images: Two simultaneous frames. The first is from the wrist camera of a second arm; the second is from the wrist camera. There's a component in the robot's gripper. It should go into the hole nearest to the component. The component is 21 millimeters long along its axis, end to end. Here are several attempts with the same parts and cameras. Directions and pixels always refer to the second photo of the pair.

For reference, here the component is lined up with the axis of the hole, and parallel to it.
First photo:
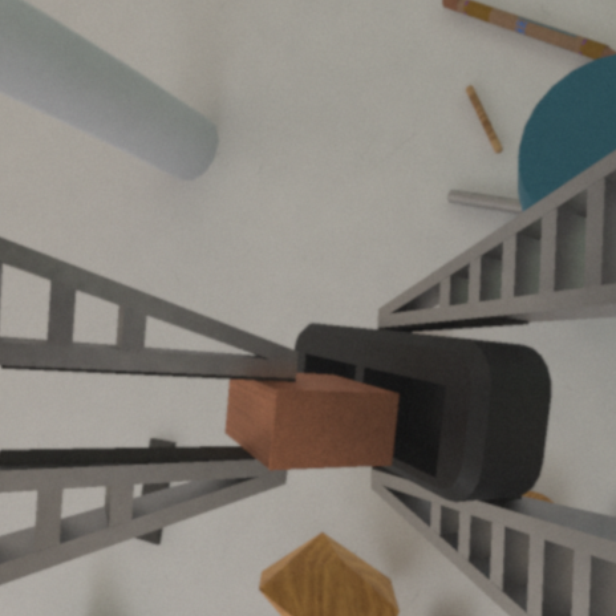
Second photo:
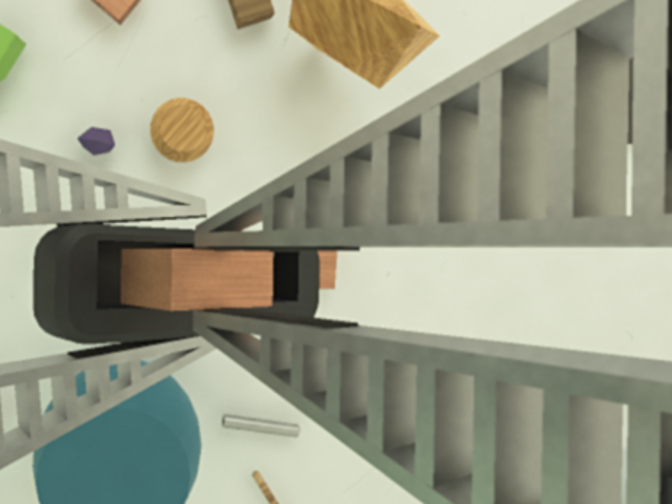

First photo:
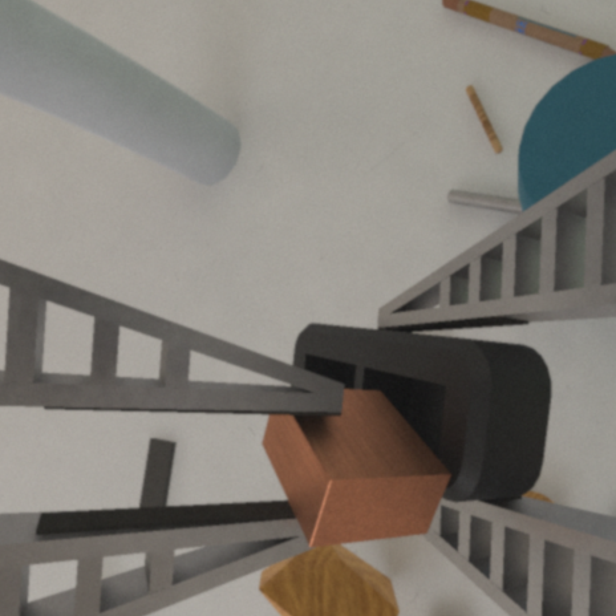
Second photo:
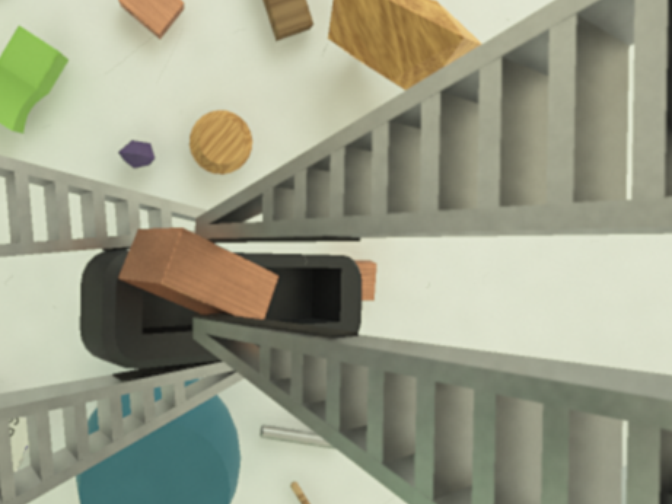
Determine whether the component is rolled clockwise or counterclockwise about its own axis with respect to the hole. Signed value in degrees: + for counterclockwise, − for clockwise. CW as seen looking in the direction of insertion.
-21.7
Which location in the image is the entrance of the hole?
(198, 298)
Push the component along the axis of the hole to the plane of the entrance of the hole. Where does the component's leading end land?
(170, 274)
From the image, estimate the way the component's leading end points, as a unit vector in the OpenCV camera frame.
[-0.56, -0.02, 0.83]

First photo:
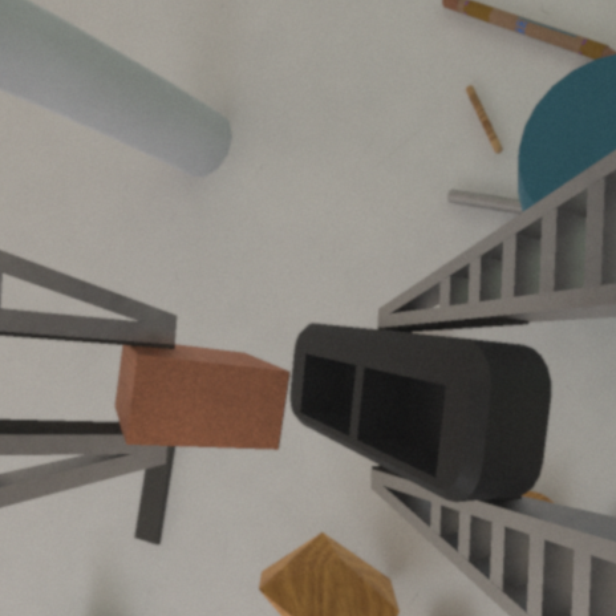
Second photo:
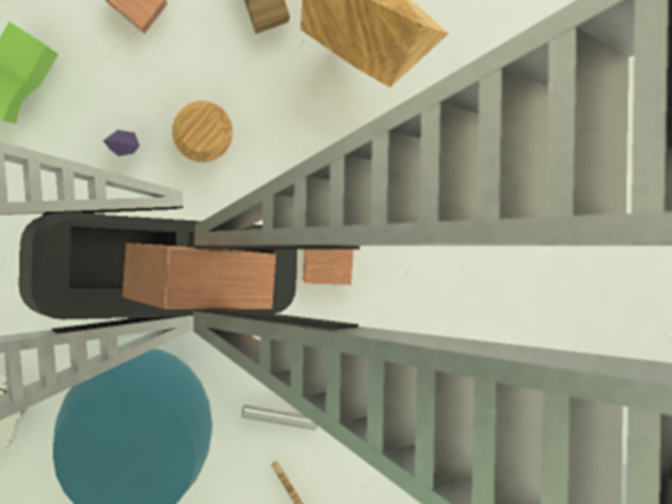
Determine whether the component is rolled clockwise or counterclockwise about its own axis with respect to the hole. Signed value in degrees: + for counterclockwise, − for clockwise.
-1.5
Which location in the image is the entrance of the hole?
(125, 258)
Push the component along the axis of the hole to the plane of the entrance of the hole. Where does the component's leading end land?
(132, 269)
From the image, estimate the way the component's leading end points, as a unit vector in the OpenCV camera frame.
[-0.55, -0.06, 0.83]
